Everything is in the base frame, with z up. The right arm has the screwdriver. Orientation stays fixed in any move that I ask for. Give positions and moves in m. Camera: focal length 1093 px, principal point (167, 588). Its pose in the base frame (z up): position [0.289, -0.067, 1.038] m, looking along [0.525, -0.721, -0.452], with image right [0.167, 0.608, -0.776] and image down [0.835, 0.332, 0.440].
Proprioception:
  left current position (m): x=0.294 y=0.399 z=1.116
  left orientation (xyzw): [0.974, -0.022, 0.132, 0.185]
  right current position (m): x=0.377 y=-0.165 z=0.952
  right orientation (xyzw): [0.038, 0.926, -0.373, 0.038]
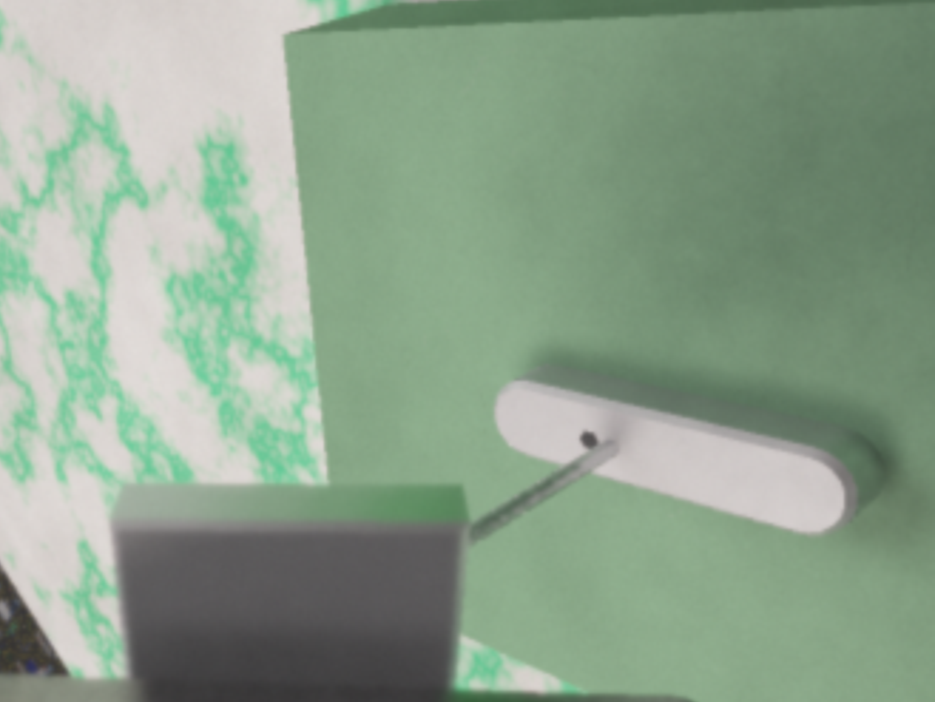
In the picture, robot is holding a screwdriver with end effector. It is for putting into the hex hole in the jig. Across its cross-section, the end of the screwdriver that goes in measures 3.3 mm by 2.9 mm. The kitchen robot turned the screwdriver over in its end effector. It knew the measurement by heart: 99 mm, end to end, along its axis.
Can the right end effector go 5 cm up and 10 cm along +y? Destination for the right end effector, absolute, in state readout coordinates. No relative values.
x=0.377 y=-0.065 z=1.002
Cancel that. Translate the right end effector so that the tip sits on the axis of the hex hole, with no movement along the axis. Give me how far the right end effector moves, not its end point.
x=0.000 y=-0.004 z=0.000
